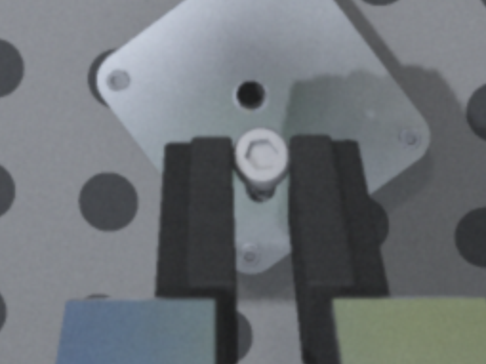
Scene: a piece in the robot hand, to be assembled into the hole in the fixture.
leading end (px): (260, 186)
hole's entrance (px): (251, 96)
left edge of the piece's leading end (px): (244, 188)
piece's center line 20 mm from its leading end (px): (261, 160)
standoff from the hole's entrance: 43.1 mm
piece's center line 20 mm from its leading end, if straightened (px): (266, 234)
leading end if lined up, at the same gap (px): (259, 158)
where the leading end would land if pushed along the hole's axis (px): (251, 117)
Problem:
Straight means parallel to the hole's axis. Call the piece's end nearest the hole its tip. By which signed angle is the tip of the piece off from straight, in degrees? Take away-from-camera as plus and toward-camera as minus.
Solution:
+32.5°
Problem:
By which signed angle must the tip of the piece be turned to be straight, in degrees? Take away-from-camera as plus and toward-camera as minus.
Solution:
-32.5°
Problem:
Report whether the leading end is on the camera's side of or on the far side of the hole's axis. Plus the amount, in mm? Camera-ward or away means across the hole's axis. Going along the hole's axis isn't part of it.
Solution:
far side, 5.2 mm
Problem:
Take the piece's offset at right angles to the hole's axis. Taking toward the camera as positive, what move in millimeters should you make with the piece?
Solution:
5.2 mm
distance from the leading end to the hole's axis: 5.2 mm
